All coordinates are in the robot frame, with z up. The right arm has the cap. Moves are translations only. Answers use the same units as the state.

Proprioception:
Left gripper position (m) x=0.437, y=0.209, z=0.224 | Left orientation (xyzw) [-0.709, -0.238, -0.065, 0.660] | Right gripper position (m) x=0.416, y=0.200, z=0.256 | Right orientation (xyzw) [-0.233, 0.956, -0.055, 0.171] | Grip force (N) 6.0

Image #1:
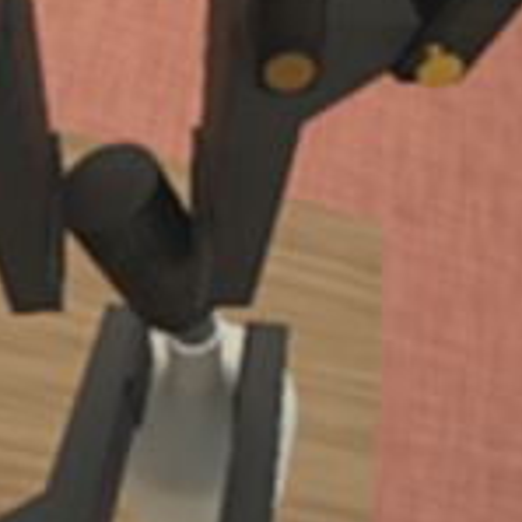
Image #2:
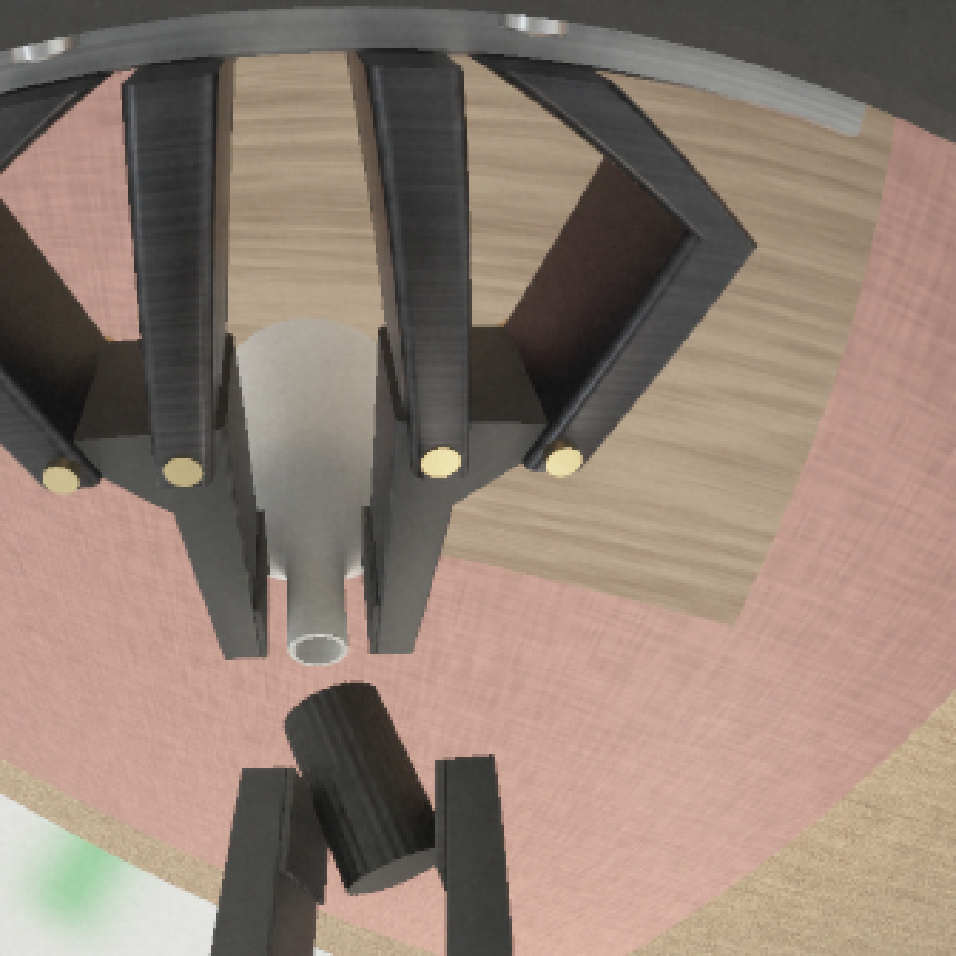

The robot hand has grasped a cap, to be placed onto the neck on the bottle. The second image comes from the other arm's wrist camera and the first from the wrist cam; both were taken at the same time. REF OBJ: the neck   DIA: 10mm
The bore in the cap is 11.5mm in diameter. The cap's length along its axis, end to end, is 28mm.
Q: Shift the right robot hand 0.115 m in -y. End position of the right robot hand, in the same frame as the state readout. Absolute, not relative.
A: x=0.416, y=0.085, z=0.256
